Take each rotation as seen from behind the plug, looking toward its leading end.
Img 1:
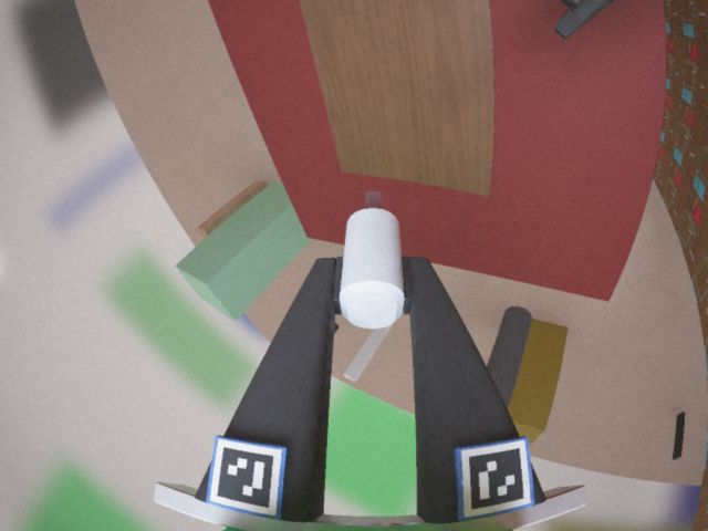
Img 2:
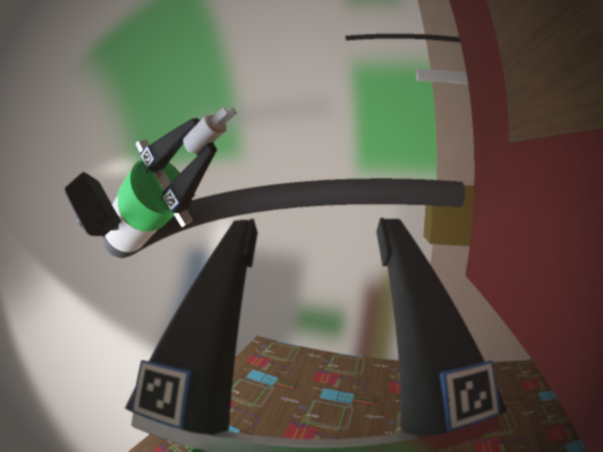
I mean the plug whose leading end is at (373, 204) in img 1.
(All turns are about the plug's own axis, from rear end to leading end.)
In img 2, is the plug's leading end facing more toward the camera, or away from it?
toward
